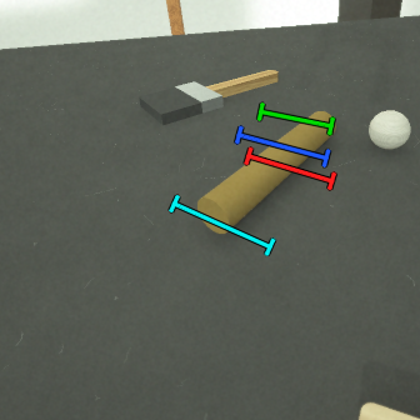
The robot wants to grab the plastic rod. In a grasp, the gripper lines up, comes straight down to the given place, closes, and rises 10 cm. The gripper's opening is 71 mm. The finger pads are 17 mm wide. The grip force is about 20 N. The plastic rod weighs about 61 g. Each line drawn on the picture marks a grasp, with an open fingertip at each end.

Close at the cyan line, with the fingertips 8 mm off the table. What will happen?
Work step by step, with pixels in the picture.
Open fingertips: (174, 203) and (270, 246)
Way in: clear.
The fingers overlap it by 17 mm from their tips.
Width at the pads: 24 mm
Once gripped, the pads press on it head-on.
Weight: about 61 g
Center of mass: (278, 161), 68 mm horizontally from the middle of where it's gripped
The pads can hold that.
Answer: It's held firmly, and lifts cleanly.
